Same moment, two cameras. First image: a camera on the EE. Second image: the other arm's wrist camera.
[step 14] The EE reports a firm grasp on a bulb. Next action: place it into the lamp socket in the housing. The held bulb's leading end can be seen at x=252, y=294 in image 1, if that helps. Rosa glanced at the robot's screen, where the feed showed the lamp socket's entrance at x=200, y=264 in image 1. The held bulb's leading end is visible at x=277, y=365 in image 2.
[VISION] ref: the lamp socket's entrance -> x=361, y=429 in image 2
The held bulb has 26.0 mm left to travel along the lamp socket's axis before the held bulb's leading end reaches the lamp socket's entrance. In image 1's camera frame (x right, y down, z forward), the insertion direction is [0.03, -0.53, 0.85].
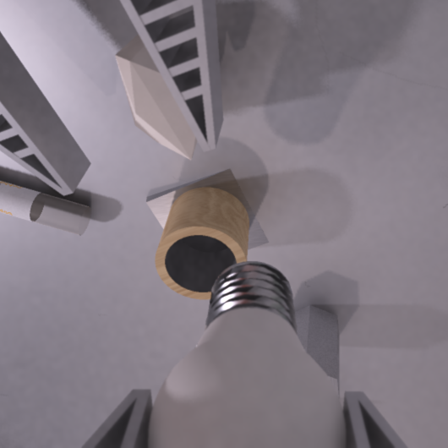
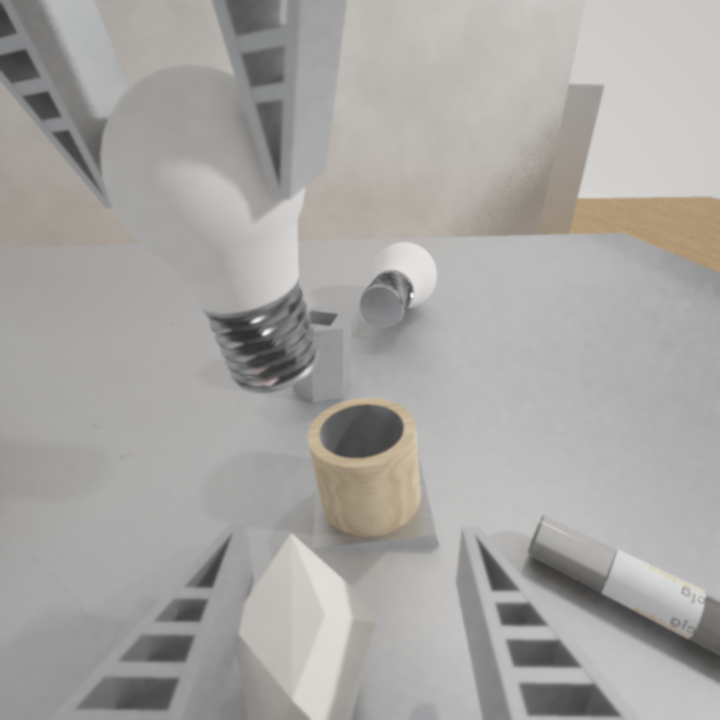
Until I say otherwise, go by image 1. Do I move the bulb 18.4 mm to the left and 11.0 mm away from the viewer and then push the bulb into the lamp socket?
Not yet. Swing the bulb's tail end 8° away from the viewer, pivoting on its leading end. Then make that move, and push it straight in.
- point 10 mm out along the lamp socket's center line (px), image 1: x=197, y=282
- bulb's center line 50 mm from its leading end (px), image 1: x=247, y=420
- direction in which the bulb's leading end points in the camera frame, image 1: [0.01, -0.41, 0.91]
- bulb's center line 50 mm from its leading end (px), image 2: x=214, y=191
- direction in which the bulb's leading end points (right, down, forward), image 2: [0.17, 0.78, 0.60]
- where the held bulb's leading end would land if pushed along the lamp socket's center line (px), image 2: x=293, y=436
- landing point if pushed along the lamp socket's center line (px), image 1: x=254, y=246
